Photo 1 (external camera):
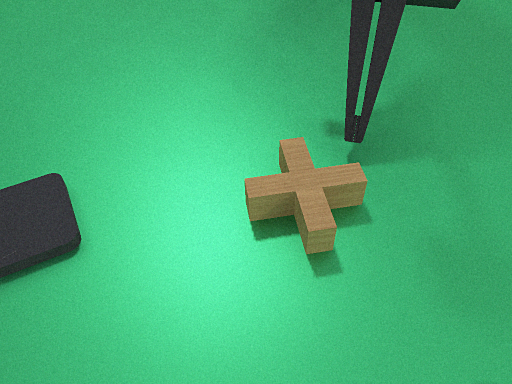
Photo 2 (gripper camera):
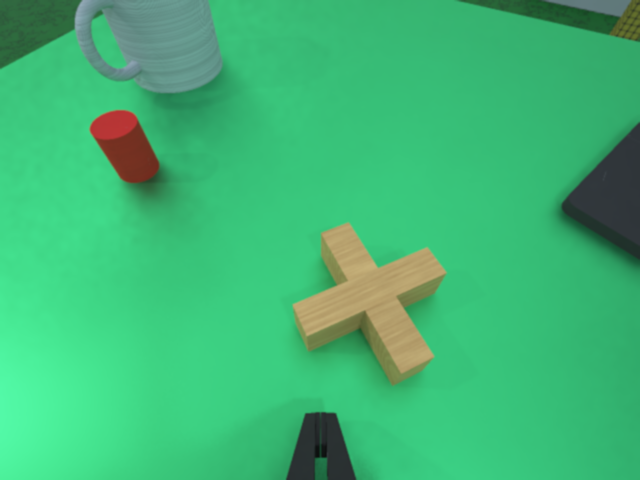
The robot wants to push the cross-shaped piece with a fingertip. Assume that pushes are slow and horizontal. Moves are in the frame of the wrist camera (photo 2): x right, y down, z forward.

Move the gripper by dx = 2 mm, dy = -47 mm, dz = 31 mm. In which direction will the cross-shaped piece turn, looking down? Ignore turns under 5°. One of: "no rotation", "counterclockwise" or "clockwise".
clockwise

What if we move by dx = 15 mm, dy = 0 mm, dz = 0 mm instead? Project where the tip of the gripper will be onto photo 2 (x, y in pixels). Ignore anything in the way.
[354, 417]
